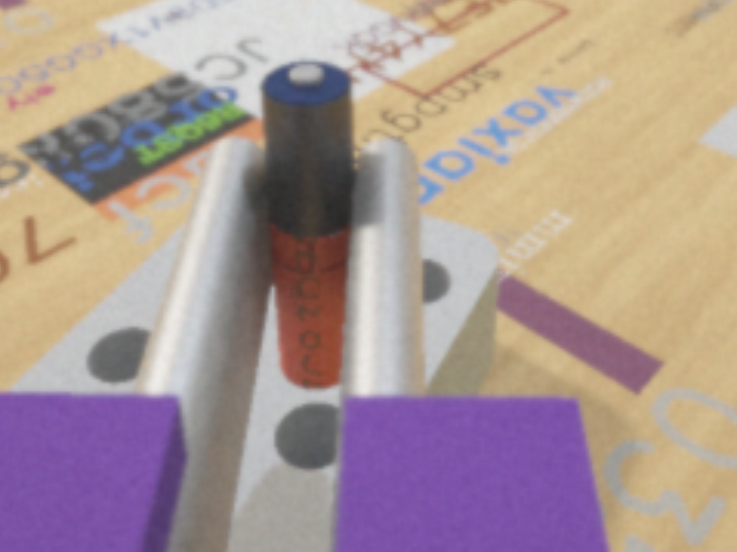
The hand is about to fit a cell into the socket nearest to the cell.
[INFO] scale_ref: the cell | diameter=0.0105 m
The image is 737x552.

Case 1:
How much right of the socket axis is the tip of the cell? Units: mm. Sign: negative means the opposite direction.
1.4
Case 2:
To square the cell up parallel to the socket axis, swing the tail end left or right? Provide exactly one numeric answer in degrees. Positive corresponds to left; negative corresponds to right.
1
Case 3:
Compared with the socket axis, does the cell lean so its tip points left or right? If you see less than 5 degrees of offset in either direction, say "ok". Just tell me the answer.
ok
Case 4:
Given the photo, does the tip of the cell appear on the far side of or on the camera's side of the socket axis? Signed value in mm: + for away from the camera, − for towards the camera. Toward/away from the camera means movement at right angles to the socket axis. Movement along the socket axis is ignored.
-2.2
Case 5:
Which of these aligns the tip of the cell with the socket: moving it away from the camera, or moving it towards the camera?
Away
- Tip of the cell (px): (318,361)
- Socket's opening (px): (314,434)
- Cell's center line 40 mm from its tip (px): (307,111)
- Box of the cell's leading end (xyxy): [280, 333, 355, 391]
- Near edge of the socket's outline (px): (316,469)
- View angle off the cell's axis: 43 degrees
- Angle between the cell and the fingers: 89 degrees
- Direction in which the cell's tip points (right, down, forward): [-0.01, 0.88, 0.48]
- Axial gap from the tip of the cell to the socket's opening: 17.0 mm
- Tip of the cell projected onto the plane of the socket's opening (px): (325,446)
